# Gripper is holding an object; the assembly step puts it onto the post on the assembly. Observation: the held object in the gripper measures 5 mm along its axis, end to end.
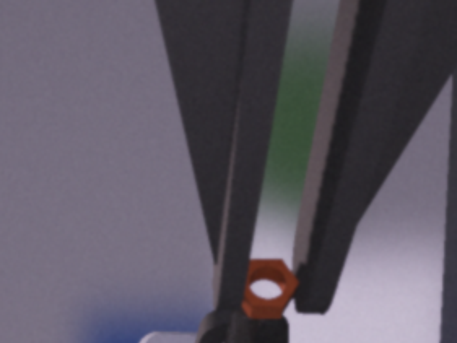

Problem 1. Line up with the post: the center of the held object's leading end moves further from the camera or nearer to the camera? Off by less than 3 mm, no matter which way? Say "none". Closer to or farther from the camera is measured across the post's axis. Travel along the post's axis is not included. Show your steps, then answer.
Leading end at (264, 295), post at (249, 305)
Gap along the axis ≈ 1.9 mm
Pushed straight on, it lands at (262, 301)
Its miss has a component of 7.7 px further from the camera
Scale that way ≈ 4.58 px/mm
Offset = 7.7 / 4.58 = 1.7 mm
=> none

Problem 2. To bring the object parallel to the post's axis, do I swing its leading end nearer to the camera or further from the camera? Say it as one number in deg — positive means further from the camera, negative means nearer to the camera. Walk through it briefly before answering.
If it were straight, the object would be seen about 33° from end-on
It's seen about 29° from end-on
Its back end leans 33 - 29 = 4° nearer to the camera, so its leading end points further from the camera
=> -4

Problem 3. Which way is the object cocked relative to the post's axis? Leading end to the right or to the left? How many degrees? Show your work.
Leading end at (264, 295)
10 mm back along its center line: (270, 267)
If it were straight, that would be at (273, 264)
The difference has a component of 2.6 px to the left
At about 5.85 px/mm, that's 2.6 / 5.85 = 0.4 mm
Its back end leans asin(0.4 / 10) = 2° that way, so its leading end points to the right
=> right, 2°
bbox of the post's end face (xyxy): [233, 291, 264, 318]
